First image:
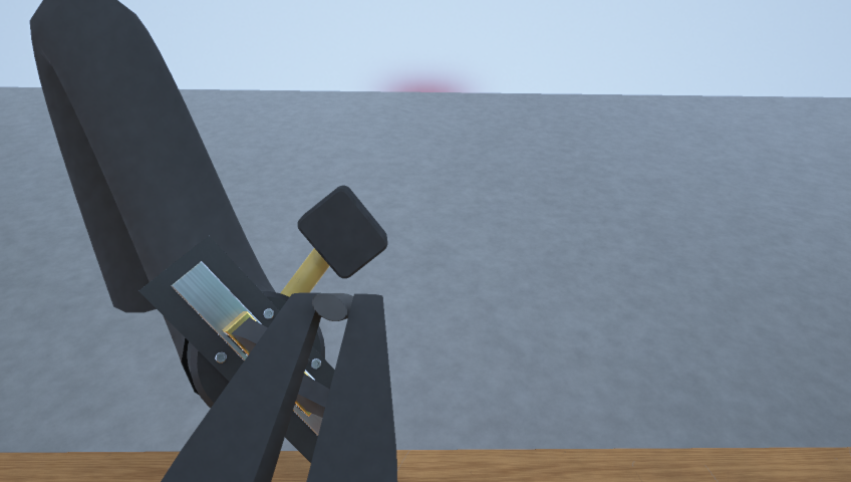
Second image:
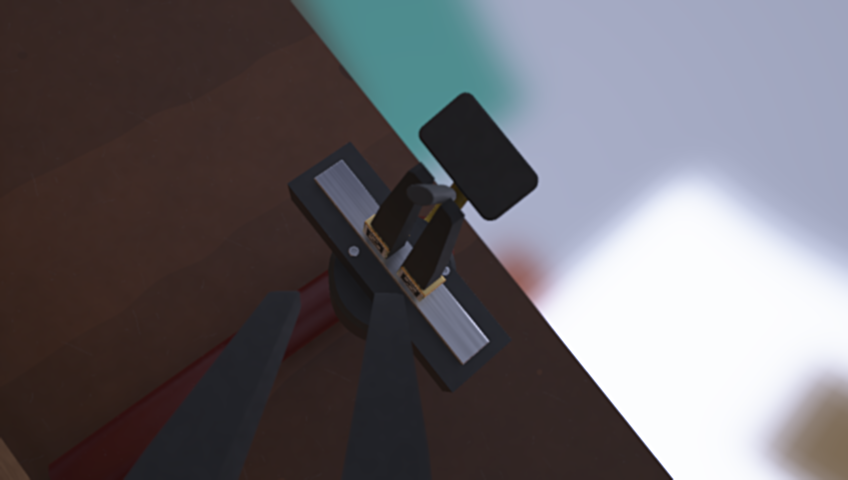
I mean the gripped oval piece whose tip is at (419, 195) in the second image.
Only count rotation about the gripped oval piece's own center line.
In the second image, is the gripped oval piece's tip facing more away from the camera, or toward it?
Toward
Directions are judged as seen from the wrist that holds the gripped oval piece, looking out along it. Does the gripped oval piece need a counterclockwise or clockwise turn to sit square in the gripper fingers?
Counterclockwise
